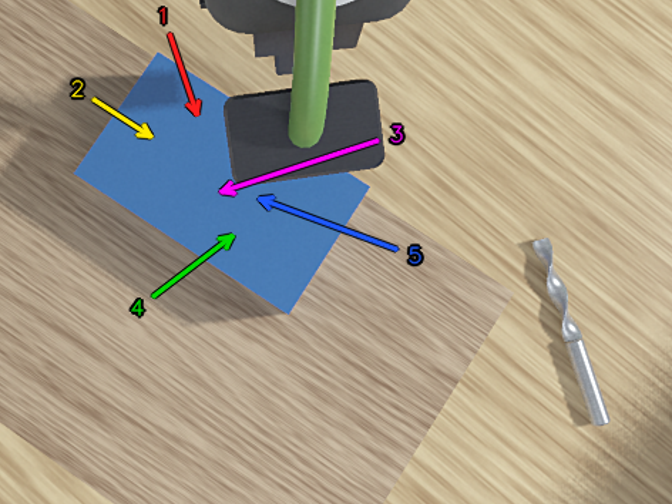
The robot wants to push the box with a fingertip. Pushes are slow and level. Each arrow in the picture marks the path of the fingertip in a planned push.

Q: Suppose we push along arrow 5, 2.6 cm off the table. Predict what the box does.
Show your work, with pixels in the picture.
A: The push goes from (396, 249) to (260, 198).
In the picture, it goes mostly left.
The center of mass is at (224, 186).
The push's line passes through the center of mass.
Pushing left, through the center of mass, slides it with almost no turn.
Answer: It slides along with almost no turn.
